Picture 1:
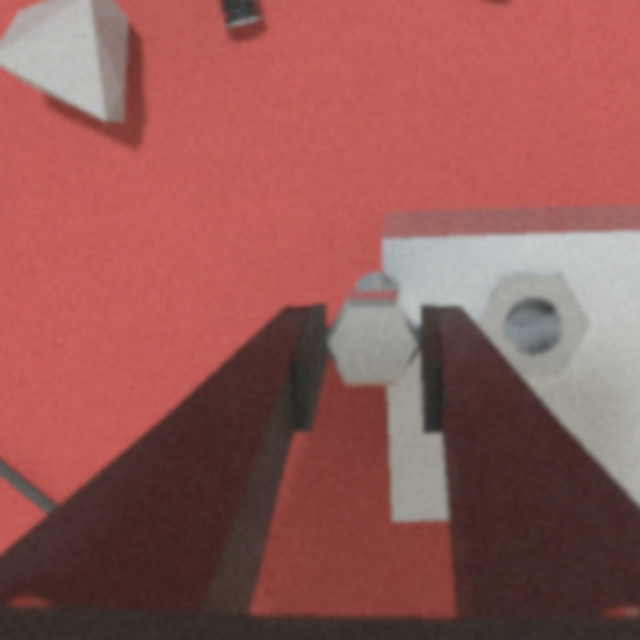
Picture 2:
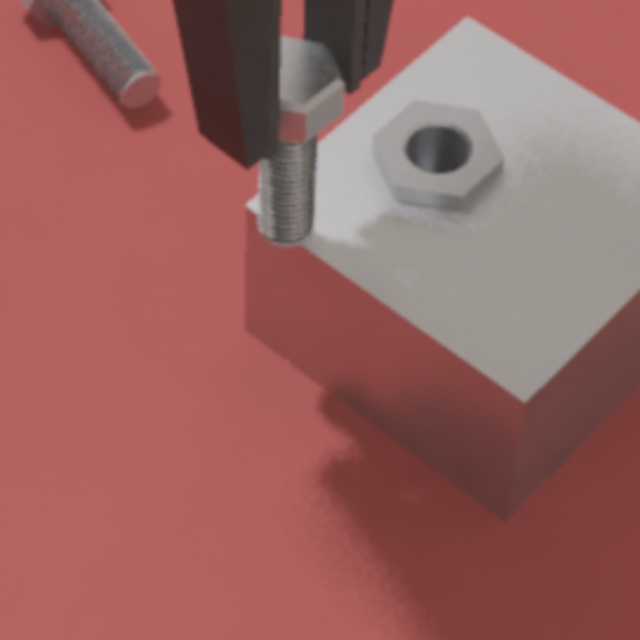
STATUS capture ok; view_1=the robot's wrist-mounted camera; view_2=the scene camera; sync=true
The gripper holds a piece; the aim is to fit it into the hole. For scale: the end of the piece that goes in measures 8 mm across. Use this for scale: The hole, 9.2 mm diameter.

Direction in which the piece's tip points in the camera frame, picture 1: [0.05, -0.24, 0.97]
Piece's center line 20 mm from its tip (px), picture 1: (374, 323)
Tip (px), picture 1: (377, 294)
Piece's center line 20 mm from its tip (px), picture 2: (288, 132)
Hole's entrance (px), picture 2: (437, 147)
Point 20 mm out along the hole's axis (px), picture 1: (546, 358)
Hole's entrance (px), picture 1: (533, 326)
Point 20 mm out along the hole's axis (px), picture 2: (447, 52)
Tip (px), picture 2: (286, 226)
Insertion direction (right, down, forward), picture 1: [0.05, -0.24, 0.97]
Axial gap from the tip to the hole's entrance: 0.2 mm
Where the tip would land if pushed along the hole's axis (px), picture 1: (377, 294)
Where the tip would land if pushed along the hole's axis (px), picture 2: (286, 227)
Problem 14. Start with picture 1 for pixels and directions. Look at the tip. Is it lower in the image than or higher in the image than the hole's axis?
Higher
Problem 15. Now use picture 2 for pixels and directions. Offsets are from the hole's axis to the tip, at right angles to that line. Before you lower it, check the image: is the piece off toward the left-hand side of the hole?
Yes
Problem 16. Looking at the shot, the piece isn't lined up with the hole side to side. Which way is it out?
Left
